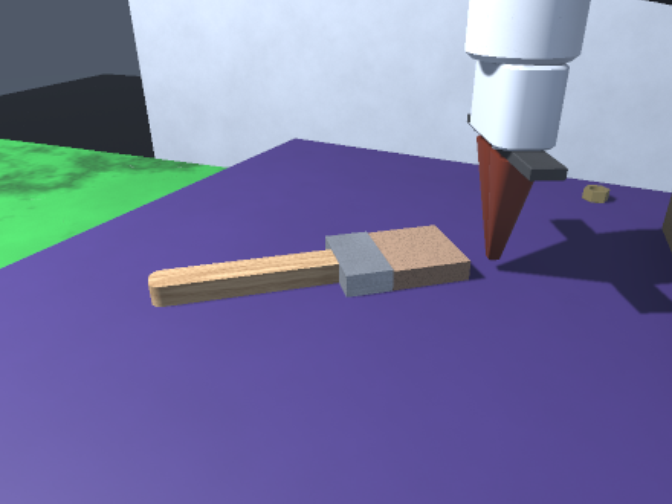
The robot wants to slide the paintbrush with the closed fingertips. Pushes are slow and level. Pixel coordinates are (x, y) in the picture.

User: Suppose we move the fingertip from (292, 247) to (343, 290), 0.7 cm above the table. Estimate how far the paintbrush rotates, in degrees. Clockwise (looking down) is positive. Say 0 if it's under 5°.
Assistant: -31
